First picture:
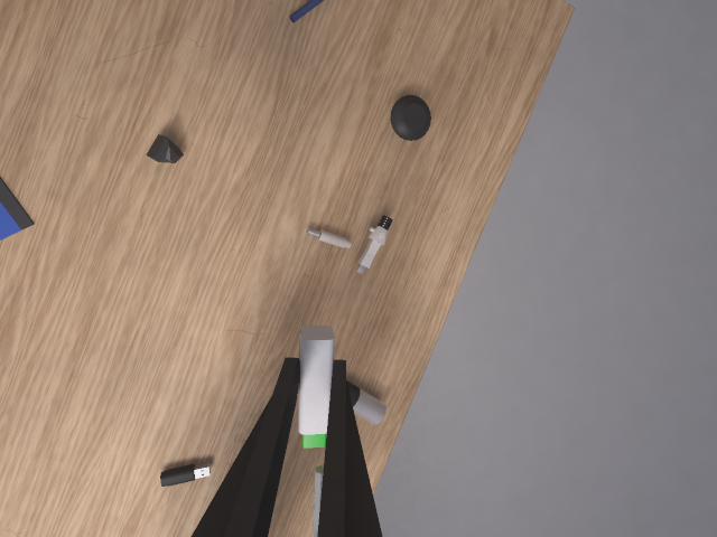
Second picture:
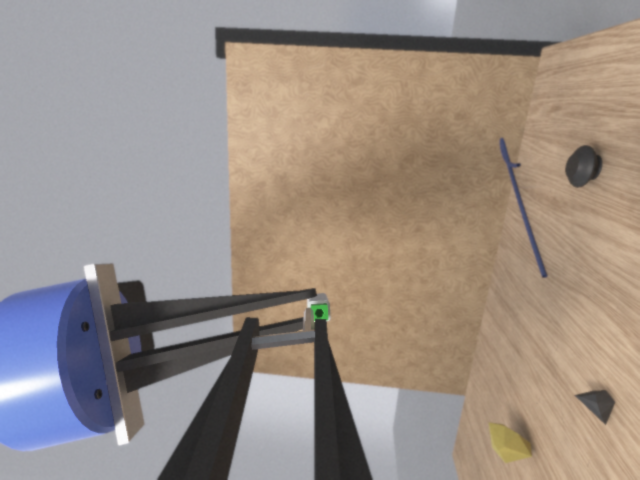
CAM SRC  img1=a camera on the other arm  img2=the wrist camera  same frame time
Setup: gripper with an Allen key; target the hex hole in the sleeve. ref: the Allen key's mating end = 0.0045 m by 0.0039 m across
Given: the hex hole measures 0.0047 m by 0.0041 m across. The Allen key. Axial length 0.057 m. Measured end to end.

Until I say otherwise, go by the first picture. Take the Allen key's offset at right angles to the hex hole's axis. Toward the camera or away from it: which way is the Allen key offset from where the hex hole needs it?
Toward
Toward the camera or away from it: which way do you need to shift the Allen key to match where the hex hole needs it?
Away
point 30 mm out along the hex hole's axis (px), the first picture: (311, 509)
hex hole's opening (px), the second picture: (319, 313)
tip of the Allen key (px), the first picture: (320, 469)
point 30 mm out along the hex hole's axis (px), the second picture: (321, 324)
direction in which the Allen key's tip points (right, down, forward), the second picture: [-0.03, 0.03, 1.00]
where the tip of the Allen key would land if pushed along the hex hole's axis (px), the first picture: (321, 449)
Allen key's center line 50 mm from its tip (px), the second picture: (308, 333)
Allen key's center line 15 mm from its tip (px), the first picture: (319, 504)
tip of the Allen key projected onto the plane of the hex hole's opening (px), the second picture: (308, 309)
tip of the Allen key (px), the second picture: (308, 311)
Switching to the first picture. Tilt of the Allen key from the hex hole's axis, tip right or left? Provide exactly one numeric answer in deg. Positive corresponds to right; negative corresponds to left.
0
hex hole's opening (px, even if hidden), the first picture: (313, 439)
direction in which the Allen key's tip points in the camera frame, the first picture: [0.05, -0.96, -0.26]
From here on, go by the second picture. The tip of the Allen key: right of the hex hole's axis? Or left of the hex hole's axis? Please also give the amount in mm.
left, 5 mm
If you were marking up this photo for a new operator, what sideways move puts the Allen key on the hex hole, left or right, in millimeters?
Right, 5 mm
